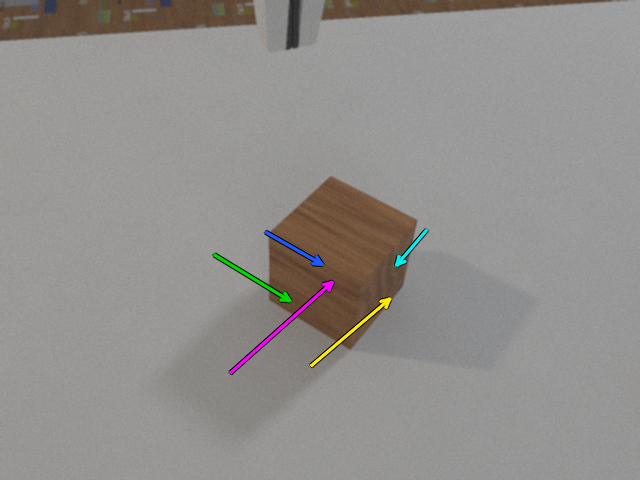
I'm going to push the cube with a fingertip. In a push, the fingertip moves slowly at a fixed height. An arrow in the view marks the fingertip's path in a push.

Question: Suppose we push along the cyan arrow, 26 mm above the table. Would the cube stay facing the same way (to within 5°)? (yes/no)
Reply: no
